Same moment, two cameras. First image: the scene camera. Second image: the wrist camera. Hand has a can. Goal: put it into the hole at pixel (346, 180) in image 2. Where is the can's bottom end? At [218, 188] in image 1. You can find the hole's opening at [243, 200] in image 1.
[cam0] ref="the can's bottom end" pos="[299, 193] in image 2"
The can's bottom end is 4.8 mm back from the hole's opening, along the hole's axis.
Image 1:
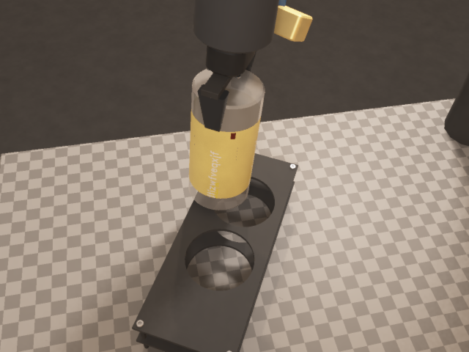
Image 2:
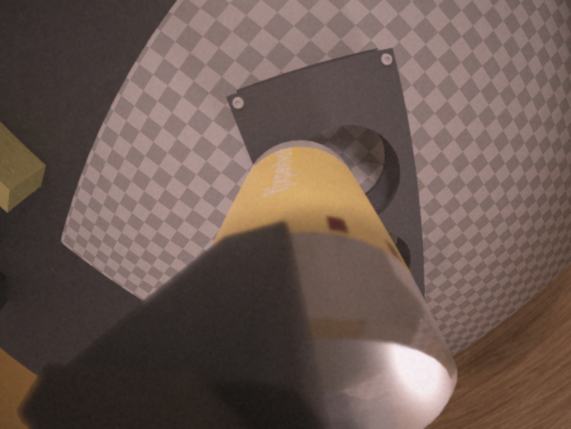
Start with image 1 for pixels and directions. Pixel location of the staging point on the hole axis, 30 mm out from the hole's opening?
[244, 183]
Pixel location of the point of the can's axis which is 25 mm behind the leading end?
[220, 172]
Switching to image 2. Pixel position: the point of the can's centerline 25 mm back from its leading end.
[300, 211]
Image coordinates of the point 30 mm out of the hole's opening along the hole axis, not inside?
[356, 204]
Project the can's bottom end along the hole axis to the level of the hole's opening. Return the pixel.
[299, 190]
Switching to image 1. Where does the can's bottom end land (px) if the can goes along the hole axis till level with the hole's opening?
[218, 191]
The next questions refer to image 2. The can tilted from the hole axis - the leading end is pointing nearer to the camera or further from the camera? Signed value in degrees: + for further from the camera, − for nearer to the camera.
6
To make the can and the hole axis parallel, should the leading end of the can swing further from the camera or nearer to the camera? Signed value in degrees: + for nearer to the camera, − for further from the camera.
6
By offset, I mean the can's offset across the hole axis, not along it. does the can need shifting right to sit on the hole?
yes
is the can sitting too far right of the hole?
no
